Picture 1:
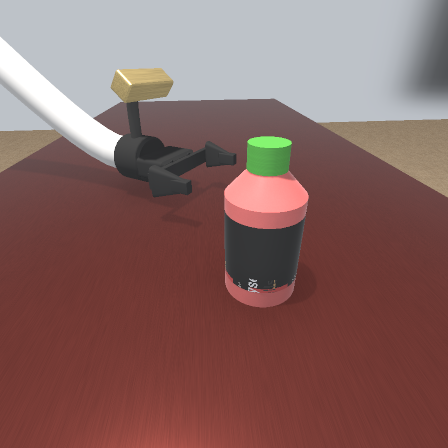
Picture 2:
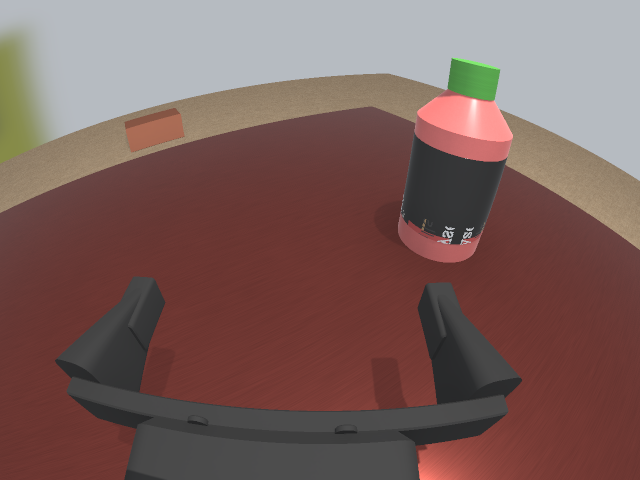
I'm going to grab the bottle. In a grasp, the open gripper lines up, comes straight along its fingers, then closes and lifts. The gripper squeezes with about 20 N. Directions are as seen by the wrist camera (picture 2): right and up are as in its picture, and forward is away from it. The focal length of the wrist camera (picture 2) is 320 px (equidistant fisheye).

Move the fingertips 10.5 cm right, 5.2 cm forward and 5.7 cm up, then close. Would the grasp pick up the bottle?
No.

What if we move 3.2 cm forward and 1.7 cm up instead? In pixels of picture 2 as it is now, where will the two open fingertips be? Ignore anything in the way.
(192, 242) and (399, 244)

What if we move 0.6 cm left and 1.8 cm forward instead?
(168, 283) and (393, 289)

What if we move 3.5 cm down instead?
(169, 379) and (414, 387)
